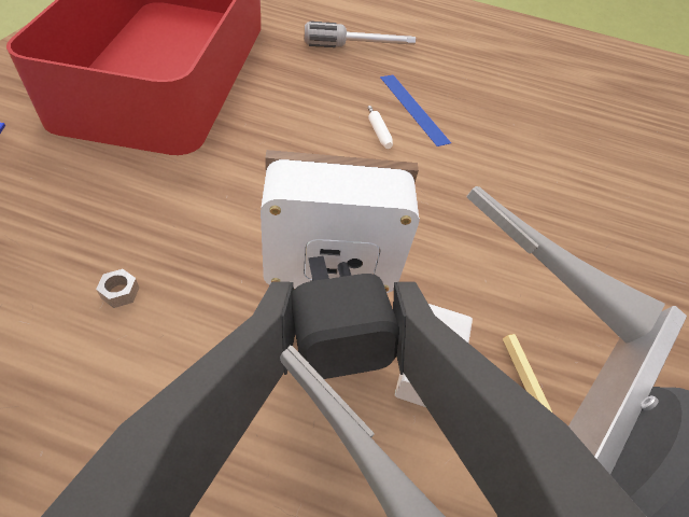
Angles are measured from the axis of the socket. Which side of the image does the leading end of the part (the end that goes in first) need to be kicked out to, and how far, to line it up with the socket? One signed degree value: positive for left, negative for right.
-10.8°

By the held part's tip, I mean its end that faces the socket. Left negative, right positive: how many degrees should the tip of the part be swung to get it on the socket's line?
10.8°

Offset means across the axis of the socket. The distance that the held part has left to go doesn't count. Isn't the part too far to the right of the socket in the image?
No

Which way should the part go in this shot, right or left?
It should go right.

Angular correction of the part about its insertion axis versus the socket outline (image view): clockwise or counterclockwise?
clockwise

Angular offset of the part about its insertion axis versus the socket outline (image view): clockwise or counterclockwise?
counterclockwise

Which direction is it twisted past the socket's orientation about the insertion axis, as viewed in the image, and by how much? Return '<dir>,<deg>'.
counterclockwise,6.2

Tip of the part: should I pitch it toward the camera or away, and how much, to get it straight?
Toward, 10.7°

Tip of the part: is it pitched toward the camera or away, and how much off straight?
Away, 10.7°
